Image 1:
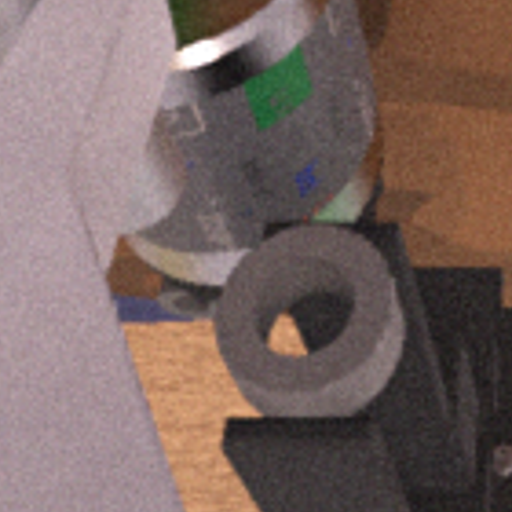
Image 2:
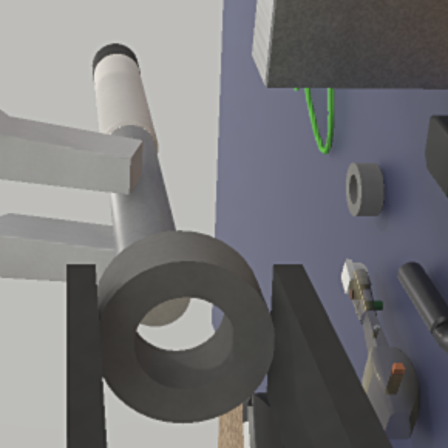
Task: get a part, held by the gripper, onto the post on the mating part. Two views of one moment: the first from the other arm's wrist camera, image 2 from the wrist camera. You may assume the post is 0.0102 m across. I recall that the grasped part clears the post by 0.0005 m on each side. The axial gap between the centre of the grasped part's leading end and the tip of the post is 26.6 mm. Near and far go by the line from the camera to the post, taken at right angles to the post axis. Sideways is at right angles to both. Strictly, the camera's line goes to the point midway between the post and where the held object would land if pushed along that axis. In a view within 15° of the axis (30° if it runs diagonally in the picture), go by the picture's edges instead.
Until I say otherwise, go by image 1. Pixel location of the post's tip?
[133, 184]

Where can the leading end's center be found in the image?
[304, 305]

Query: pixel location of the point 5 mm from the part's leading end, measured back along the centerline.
[312, 324]

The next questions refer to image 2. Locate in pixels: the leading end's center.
[177, 307]

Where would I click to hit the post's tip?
[155, 294]

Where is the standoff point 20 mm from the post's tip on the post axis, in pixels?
[168, 367]

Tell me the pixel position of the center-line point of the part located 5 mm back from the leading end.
[181, 328]

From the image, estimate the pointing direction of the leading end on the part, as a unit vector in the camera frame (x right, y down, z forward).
[0.00, -0.25, 0.97]

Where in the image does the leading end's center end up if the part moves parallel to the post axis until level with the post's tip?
[158, 219]

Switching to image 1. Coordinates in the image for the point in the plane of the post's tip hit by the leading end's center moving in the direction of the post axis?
[253, 182]

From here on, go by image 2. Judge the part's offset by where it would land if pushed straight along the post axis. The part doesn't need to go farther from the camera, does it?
Yes, it does.

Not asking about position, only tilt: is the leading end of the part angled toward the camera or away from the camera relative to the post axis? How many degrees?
0°

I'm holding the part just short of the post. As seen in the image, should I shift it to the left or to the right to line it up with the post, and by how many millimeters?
To the left, 2 mm

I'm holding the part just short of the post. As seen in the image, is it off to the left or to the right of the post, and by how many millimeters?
To the right, 2 mm
